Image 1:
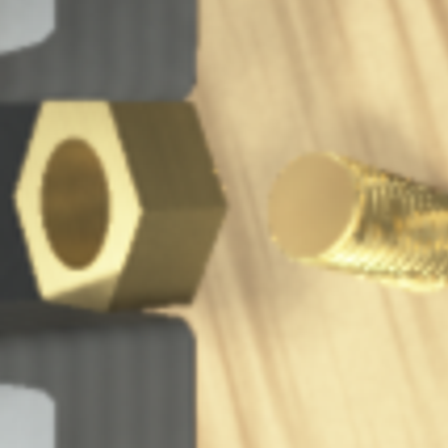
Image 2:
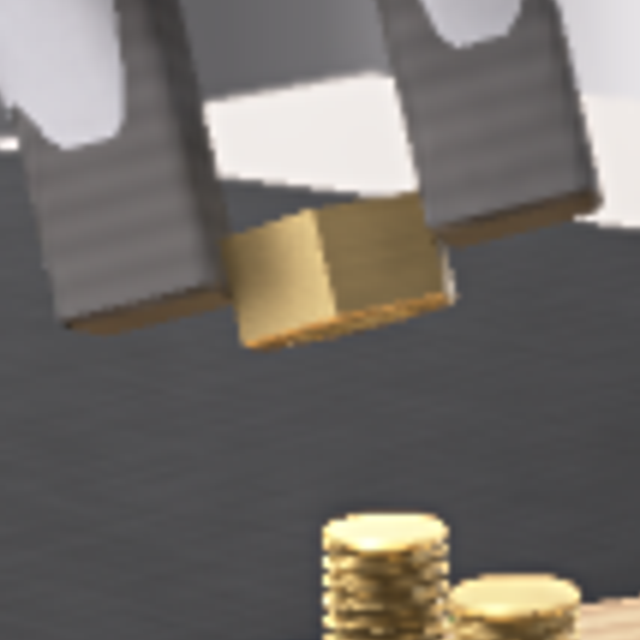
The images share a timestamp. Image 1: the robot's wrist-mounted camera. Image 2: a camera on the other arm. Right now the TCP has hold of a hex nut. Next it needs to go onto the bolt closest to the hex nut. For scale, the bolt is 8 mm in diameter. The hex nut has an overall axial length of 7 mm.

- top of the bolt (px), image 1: [310, 205]
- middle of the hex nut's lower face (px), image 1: [162, 200]
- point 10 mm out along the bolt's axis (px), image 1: [221, 179]
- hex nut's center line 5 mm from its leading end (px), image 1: [98, 203]
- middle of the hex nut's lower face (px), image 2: [351, 325]
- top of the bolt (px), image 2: [384, 527]
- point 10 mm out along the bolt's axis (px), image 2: [380, 369]
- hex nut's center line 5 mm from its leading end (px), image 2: [333, 246]
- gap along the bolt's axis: 12.2 mm
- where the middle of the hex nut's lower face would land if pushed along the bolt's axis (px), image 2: [356, 517]
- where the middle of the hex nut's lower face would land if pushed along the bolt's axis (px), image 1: [274, 230]
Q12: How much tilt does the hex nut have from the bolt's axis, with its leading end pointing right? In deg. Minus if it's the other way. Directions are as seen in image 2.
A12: 11
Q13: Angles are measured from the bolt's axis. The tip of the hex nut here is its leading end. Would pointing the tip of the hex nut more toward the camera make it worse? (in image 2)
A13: Yes
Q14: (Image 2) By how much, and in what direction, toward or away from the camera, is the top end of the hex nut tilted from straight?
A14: 15° away from the camera
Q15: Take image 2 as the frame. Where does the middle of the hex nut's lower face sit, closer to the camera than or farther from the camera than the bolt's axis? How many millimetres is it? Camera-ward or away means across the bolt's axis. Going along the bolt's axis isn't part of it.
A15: 2.9 mm farther
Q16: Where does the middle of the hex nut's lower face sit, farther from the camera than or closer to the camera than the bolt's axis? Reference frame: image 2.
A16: farther
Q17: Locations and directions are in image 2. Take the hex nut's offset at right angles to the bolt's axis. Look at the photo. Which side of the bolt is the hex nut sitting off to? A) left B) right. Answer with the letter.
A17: A
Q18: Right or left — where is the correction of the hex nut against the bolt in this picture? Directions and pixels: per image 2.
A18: Right
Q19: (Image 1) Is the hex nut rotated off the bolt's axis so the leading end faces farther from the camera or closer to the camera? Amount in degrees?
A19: 12° closer
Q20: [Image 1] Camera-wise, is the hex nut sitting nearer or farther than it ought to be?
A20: farther
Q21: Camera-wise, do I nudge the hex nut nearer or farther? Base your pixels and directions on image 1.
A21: nearer
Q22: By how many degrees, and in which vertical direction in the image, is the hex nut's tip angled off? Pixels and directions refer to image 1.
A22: 14° up
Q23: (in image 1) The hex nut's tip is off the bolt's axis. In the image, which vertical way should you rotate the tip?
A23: Down
